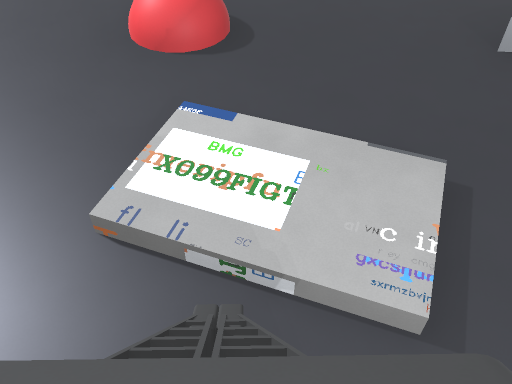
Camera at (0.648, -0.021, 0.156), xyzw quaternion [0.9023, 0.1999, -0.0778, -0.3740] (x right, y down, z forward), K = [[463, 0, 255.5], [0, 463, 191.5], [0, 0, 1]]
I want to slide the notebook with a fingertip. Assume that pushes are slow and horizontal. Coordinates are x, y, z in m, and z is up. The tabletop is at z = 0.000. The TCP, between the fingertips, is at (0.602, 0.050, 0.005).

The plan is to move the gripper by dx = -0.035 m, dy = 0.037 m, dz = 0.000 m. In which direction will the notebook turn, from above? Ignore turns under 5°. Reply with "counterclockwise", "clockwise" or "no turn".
clockwise

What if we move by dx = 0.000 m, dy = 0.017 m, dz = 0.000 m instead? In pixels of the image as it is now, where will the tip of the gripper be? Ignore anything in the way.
(240, 285)

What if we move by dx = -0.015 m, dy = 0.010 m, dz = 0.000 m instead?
(197, 286)

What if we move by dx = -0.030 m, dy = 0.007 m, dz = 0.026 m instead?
(147, 233)
